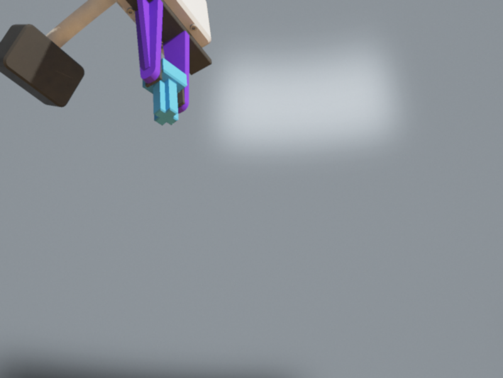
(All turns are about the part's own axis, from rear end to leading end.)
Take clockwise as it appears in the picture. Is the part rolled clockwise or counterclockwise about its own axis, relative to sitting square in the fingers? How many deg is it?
12.0 degrees counterclockwise
